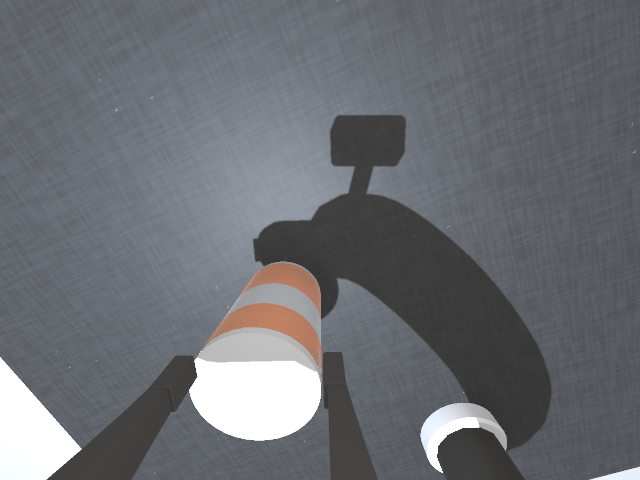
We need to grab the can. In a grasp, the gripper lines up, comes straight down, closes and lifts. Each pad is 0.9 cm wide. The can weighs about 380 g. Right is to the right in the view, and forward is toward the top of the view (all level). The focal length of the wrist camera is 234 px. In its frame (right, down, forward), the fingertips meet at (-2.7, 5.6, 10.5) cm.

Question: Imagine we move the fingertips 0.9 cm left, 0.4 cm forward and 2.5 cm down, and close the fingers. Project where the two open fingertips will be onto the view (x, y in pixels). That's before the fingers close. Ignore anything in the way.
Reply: (203, 324) and (306, 321)

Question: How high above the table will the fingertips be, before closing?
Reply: 10.3 cm

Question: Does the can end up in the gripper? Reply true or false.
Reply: false

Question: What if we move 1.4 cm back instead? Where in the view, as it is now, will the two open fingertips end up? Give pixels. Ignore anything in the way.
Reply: (200, 391) and (323, 388)

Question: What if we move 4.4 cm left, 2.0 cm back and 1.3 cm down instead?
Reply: (129, 377) and (237, 375)

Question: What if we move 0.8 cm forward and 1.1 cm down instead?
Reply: (205, 335) and (322, 332)

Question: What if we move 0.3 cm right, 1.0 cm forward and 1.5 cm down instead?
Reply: (215, 325) and (329, 322)

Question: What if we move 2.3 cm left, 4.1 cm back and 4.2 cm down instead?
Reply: (203, 369) and (288, 367)

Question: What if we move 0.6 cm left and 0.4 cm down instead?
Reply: (187, 359) and (309, 356)

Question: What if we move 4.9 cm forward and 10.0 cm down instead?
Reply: (251, 220) and (322, 218)

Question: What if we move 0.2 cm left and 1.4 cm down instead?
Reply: (206, 345) and (319, 342)
